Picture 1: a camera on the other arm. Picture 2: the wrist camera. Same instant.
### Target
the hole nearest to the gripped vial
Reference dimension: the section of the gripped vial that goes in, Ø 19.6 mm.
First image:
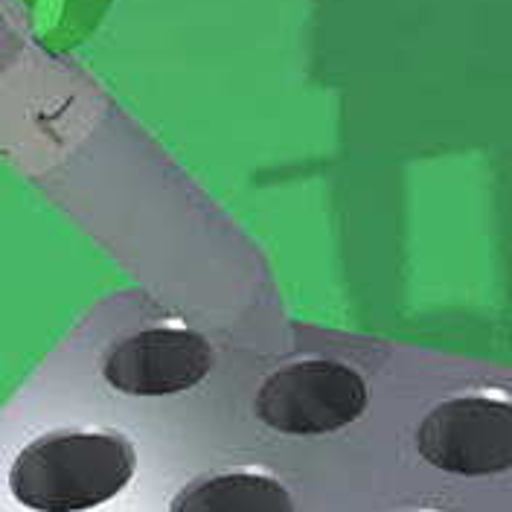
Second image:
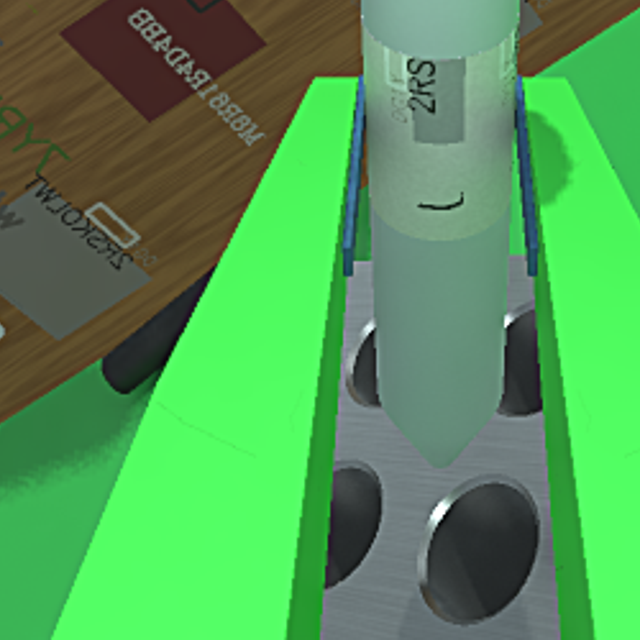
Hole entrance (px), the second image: (477, 545)
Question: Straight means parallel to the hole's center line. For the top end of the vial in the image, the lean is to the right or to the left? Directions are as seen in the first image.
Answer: left
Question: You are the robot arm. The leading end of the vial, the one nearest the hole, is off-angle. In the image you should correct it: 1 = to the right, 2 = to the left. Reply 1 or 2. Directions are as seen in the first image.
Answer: 2
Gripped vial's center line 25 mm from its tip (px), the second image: (440, 351)
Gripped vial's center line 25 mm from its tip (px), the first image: (197, 262)
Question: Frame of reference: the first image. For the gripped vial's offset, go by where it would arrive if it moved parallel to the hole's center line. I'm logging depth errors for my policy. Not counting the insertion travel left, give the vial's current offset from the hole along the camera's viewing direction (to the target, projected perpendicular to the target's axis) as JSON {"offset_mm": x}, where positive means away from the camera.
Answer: {"offset_mm": -5.7}
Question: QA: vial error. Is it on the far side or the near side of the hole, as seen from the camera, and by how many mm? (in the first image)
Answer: Near side, 5.7 mm
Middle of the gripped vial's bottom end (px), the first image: (285, 347)
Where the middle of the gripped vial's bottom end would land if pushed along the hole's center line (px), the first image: (294, 414)
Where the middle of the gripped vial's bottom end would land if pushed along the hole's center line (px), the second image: (492, 503)
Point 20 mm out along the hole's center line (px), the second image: (412, 487)
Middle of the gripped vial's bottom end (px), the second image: (440, 454)
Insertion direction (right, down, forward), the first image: [0.06, 0.75, 0.66]
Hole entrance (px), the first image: (311, 392)
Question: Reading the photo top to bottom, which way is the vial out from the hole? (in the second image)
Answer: Toward the top
